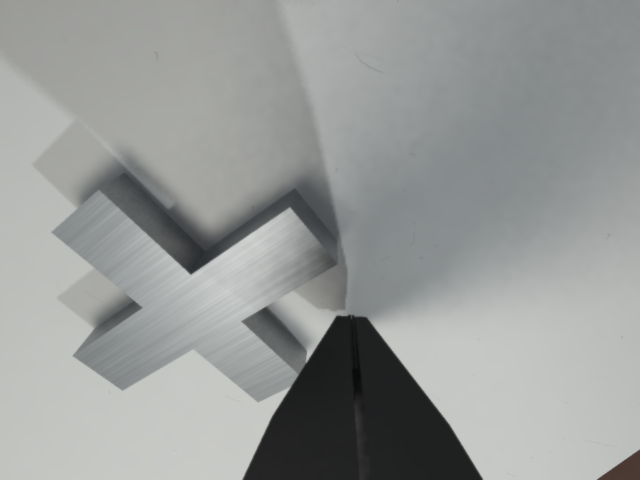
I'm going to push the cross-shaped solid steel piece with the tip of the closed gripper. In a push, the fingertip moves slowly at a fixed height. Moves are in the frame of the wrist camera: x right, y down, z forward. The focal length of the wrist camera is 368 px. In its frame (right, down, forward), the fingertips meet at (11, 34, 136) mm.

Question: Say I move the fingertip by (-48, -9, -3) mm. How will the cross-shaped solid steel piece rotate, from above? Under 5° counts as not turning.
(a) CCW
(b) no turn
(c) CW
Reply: b

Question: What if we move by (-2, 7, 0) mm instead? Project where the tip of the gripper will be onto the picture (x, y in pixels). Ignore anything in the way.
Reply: (343, 349)
